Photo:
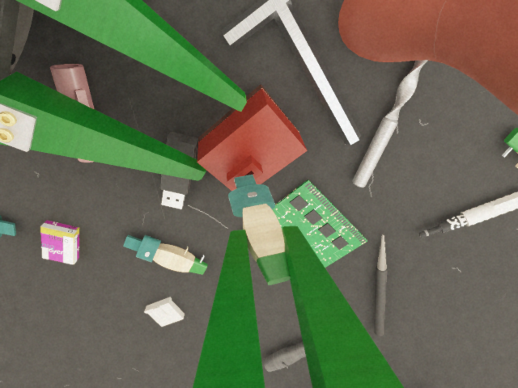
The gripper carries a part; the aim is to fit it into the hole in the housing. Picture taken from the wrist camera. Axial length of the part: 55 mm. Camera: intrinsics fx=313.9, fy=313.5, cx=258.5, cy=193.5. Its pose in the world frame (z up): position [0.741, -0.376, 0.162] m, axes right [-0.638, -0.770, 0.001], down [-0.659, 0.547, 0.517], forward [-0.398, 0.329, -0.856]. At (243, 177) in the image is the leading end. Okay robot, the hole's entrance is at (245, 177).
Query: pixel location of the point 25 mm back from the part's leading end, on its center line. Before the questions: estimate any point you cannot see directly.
(257, 217)
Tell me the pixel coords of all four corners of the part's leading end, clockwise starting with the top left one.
(234, 177), (252, 174), (252, 176), (234, 179)
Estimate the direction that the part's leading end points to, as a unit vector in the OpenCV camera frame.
[-0.27, -0.72, 0.64]
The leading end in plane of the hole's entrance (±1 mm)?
Yes
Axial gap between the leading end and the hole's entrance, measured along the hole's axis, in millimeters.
1.0 mm
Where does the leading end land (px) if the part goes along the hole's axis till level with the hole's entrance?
(243, 176)
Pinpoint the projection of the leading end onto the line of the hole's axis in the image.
(245, 178)
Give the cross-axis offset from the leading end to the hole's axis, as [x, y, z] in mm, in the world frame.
[-1.3, 0.0, -0.2]
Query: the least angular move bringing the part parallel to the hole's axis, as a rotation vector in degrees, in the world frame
[-1, 13, 0]
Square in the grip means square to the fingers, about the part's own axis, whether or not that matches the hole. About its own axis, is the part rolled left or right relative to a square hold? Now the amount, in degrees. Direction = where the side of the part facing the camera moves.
1° right
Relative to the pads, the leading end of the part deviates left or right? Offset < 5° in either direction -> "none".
Left
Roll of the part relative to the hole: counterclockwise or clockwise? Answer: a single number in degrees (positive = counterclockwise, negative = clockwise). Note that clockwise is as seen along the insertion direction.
-40
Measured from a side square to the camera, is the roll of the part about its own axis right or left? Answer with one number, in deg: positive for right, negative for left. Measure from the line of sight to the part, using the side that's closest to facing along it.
13
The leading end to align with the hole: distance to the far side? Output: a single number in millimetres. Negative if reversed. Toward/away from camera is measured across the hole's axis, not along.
1.1
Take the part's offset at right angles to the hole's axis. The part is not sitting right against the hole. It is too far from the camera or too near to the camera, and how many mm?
Too near to the camera, by 1.1 mm.
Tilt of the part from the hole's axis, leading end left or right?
Left
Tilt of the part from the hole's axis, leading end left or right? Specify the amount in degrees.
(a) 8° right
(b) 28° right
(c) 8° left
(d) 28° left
c
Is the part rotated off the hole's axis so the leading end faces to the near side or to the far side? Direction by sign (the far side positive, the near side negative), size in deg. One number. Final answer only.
-10
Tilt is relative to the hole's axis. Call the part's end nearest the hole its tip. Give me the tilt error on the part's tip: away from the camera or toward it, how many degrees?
Toward the camera, 10°
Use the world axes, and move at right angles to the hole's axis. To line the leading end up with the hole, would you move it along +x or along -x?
-x
